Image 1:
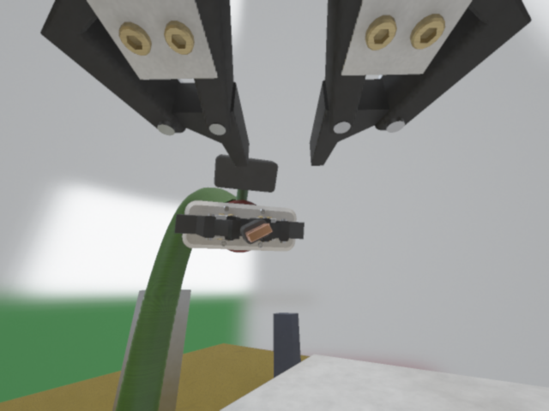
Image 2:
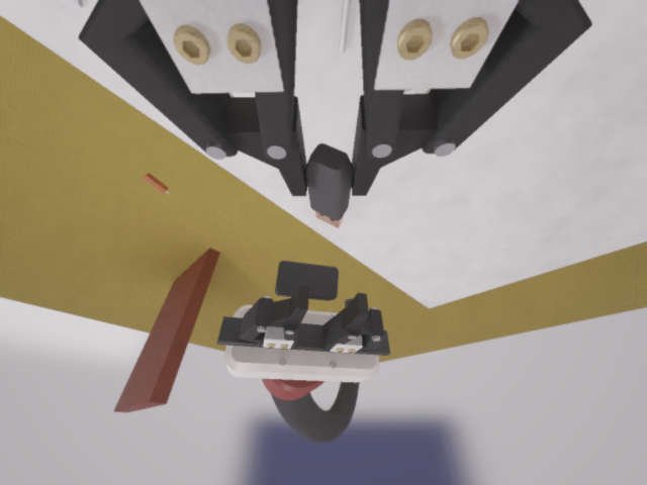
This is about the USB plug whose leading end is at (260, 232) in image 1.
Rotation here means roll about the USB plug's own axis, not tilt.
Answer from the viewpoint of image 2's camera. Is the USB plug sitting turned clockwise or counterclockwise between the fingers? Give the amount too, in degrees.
29 degrees clockwise
